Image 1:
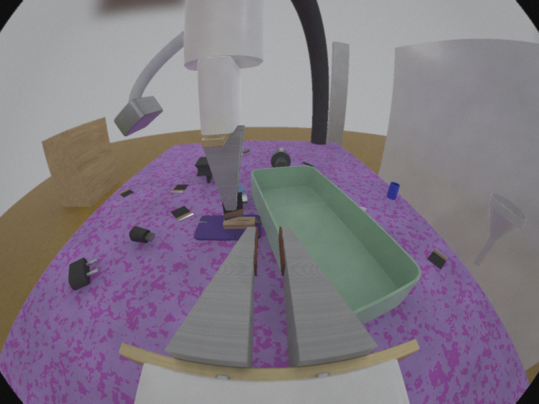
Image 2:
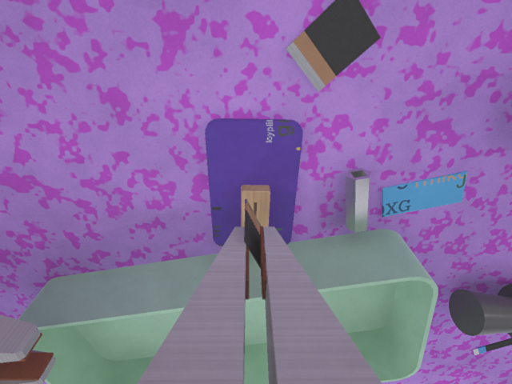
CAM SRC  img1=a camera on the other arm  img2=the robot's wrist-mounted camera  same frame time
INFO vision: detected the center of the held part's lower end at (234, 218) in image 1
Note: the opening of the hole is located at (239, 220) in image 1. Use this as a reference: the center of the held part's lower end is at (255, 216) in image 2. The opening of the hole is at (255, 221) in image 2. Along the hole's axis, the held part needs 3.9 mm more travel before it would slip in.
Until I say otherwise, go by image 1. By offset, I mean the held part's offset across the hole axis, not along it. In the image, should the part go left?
No
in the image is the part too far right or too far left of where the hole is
too far left
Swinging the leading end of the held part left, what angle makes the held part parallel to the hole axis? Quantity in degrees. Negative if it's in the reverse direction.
0.0
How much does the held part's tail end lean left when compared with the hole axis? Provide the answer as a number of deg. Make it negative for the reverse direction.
0.0
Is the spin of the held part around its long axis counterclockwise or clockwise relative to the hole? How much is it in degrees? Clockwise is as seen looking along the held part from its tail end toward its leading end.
Counterclockwise, 24.5°
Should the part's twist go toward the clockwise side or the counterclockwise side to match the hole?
clockwise
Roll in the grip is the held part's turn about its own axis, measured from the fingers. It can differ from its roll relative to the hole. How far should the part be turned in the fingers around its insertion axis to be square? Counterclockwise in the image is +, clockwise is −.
-24.5°
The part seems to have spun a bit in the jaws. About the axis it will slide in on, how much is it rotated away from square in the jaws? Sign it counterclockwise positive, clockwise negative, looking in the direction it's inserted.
24.5°
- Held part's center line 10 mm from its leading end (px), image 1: (233, 211)
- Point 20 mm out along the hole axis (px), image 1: (238, 206)
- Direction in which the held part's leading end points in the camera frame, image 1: [-0.01, 0.86, 0.51]
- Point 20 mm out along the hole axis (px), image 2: (255, 245)
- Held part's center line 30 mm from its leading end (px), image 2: (256, 255)
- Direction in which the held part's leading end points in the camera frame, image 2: [-0.02, -0.51, 0.86]
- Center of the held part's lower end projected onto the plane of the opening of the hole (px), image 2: (255, 212)
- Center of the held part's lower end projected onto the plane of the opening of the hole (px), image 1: (234, 220)
